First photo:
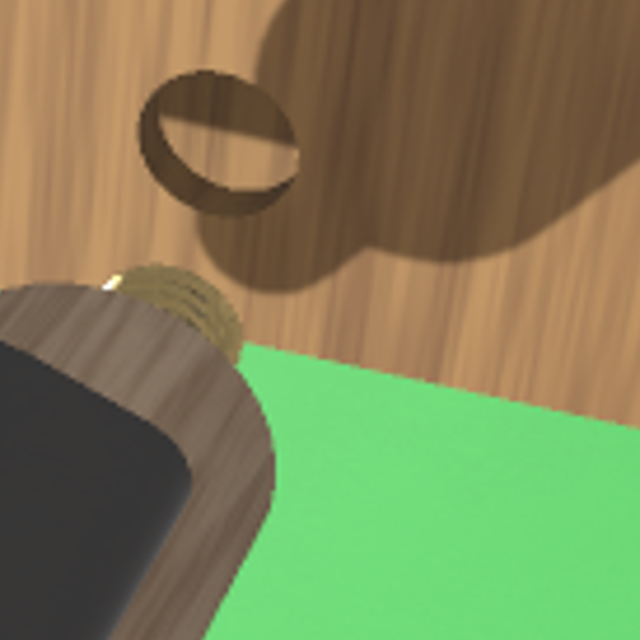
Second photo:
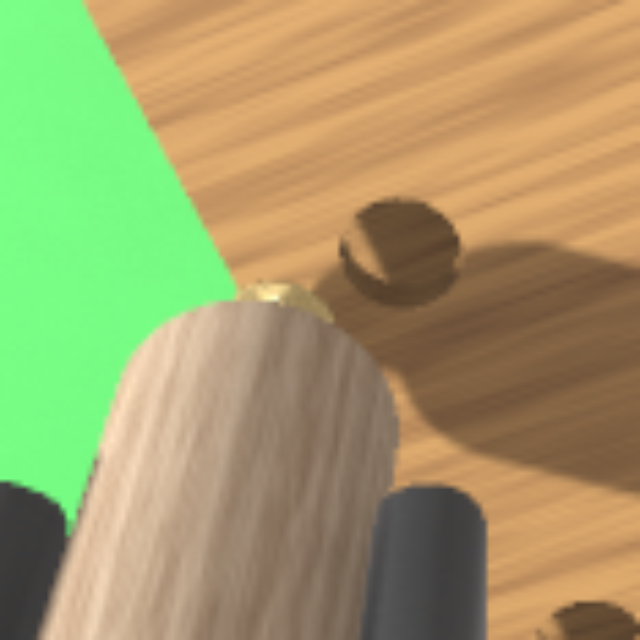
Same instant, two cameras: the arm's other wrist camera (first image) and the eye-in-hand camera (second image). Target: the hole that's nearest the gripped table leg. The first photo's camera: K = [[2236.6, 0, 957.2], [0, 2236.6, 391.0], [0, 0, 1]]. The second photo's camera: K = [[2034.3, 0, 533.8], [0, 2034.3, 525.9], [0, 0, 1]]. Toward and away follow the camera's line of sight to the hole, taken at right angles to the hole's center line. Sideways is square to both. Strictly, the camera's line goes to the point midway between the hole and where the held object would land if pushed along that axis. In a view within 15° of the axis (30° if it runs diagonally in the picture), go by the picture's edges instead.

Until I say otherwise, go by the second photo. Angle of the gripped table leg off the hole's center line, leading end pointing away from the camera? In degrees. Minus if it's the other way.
0
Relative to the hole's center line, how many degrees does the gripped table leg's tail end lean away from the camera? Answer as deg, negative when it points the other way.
0
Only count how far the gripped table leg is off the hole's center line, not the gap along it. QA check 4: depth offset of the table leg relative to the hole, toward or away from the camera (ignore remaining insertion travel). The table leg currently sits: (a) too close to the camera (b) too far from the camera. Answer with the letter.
b
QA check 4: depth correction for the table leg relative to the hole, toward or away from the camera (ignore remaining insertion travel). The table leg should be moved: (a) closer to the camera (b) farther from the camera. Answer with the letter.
a
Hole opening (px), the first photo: (218,145)
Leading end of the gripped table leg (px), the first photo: (169,328)
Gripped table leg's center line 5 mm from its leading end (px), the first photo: (145,365)
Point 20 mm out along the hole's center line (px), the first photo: (119,279)
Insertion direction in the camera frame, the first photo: [0.00, -0.49, 0.87]
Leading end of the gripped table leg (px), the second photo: (279,330)
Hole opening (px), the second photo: (401,254)
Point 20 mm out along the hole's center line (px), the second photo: (385,371)
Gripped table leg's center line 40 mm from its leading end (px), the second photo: (213,617)
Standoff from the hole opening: 7 mm
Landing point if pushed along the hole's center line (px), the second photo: (287,293)
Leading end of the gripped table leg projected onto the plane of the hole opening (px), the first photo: (199,283)
